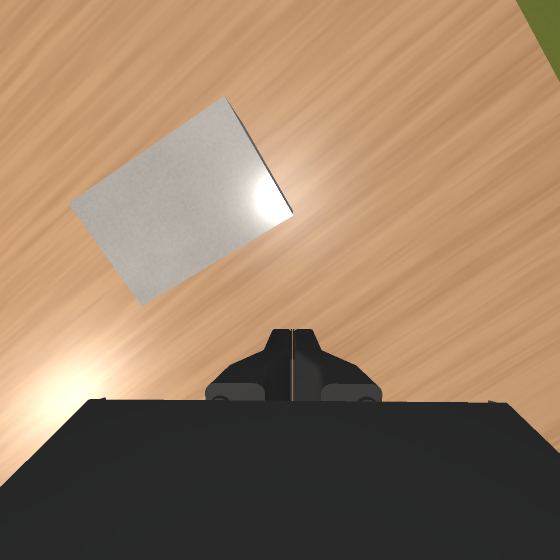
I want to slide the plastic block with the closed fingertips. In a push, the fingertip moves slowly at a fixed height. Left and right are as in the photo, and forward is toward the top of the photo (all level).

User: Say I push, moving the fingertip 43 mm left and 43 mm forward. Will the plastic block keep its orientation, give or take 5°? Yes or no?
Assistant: No
